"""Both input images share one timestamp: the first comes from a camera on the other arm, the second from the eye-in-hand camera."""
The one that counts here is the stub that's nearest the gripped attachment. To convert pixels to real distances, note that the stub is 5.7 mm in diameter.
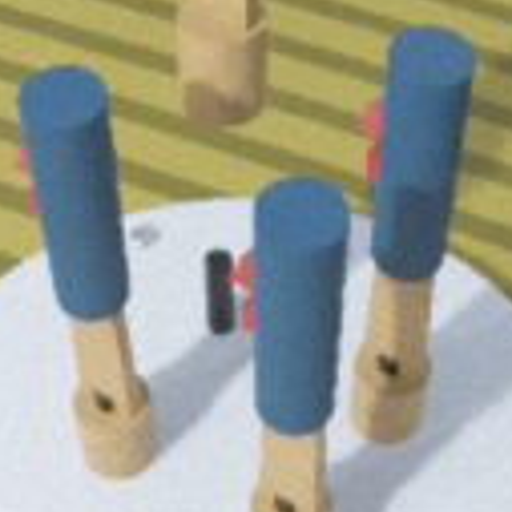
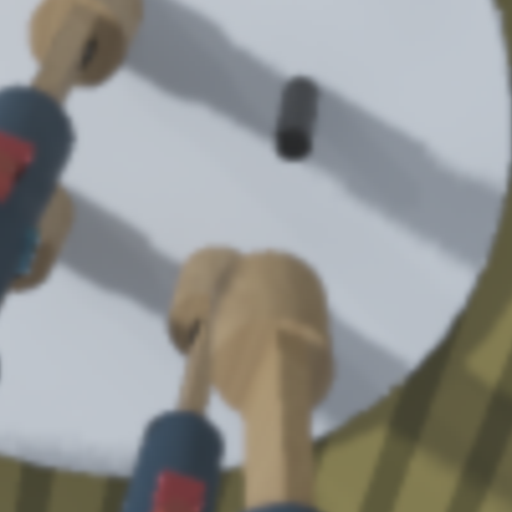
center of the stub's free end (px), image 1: (218, 258)
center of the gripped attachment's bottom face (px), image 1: (223, 100)
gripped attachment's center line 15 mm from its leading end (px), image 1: (222, 25)
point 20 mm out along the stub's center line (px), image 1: (215, 186)
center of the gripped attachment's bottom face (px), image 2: (270, 299)
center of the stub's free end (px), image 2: (292, 146)
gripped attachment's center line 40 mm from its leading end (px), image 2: (279, 495)
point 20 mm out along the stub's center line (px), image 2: (282, 207)
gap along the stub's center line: 41.3 mm
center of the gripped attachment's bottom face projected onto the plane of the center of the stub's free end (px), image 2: (292, 159)
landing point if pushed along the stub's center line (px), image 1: (229, 259)

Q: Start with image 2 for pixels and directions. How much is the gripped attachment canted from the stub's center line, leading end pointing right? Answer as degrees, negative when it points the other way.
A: -6

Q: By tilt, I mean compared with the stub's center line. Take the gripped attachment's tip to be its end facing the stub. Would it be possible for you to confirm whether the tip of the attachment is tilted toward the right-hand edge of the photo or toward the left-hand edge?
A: It is tilted toward the left-hand edge.

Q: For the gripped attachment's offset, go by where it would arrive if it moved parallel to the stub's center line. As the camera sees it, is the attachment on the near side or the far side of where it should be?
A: the far side

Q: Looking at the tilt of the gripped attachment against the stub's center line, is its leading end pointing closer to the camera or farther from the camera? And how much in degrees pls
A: farther, 2°

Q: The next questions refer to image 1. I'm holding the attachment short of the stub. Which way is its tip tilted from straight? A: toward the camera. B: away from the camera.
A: A
